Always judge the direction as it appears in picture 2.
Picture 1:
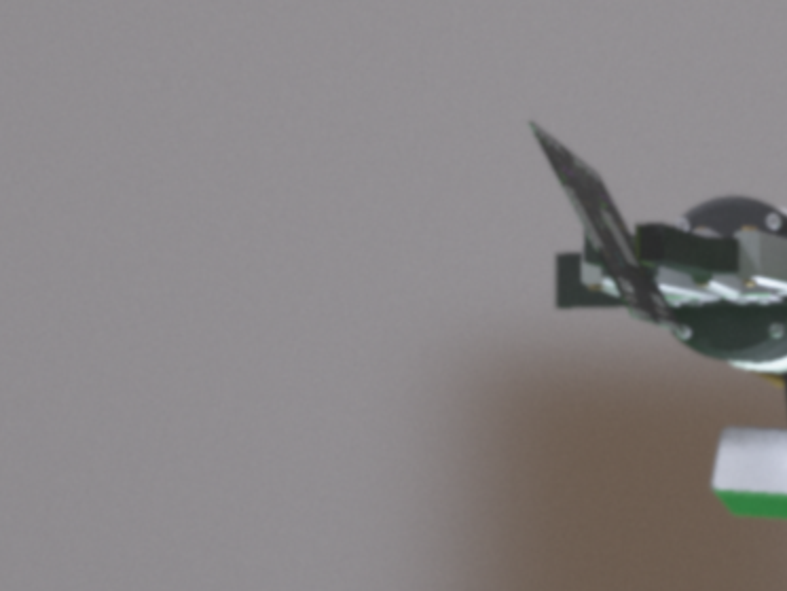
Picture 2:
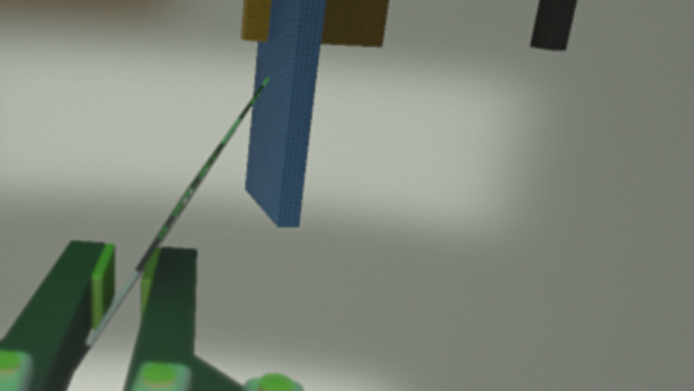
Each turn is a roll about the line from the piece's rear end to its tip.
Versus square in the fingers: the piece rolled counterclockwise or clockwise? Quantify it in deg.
clockwise, 28°
